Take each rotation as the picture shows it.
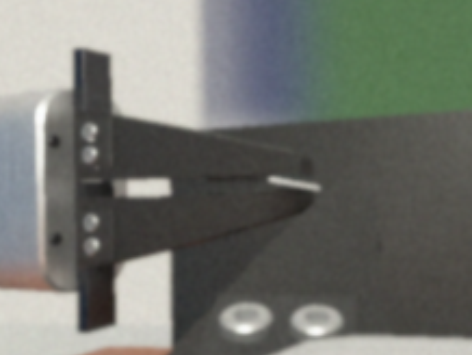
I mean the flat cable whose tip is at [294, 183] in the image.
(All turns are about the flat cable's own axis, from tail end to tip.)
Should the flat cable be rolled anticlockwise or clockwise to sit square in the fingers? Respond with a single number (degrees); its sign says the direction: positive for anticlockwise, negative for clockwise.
+12.1
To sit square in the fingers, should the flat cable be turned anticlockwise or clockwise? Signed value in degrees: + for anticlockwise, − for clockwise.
+12.1
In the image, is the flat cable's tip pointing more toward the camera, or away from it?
Toward
